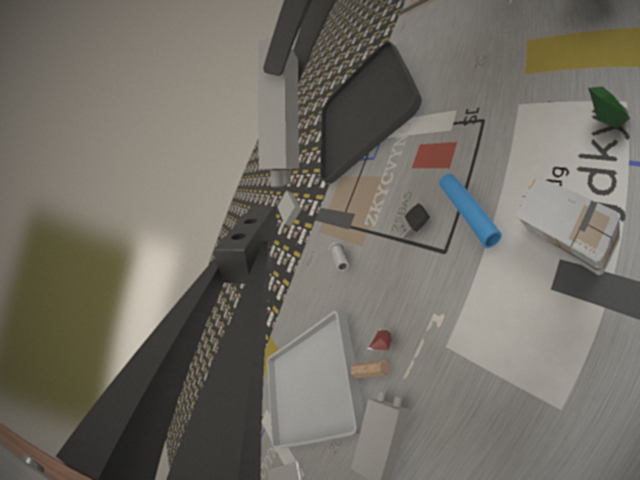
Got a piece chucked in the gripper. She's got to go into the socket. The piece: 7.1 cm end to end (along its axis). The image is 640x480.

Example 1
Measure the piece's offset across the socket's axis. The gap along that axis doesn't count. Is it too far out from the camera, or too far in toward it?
Too far out from the camera, 17.2 mm.

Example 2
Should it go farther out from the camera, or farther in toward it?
Farther in toward the camera, 17.2 mm.

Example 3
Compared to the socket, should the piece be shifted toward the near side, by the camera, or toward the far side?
Toward the near side, 17.2 mm.

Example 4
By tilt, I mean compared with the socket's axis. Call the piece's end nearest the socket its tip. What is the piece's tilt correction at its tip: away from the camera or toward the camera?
The tip needs 12° away from the camera.

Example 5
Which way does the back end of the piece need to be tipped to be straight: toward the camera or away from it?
The back end needs to be tipped toward the camera.

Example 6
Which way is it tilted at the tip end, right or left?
left

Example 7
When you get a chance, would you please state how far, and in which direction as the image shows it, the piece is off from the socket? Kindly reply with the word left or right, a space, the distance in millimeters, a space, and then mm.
right 19.7 mm

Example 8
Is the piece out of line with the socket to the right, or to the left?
right

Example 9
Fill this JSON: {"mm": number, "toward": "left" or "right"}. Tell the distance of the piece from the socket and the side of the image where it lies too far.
{"mm": 19.7, "toward": "right"}
